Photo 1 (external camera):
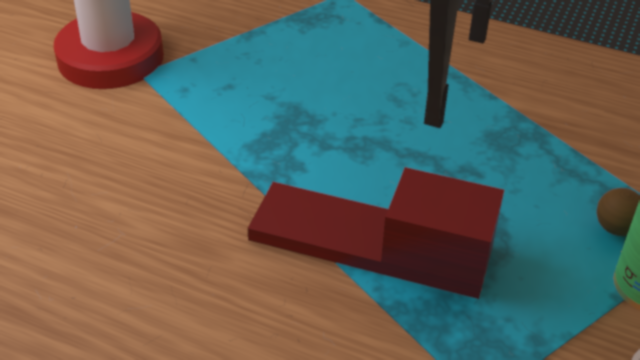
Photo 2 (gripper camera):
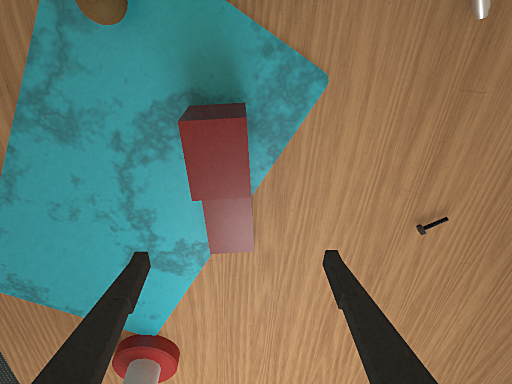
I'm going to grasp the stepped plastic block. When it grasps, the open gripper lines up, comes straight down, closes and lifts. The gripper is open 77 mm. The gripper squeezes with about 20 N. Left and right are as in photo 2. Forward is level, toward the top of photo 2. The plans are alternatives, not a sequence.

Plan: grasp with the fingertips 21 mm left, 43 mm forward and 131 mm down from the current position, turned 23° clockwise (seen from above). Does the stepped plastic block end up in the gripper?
No

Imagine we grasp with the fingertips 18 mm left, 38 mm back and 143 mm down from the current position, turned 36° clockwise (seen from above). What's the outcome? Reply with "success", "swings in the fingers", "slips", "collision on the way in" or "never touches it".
slips

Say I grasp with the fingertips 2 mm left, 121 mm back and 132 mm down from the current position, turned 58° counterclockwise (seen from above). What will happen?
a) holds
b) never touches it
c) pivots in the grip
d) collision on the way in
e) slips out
b
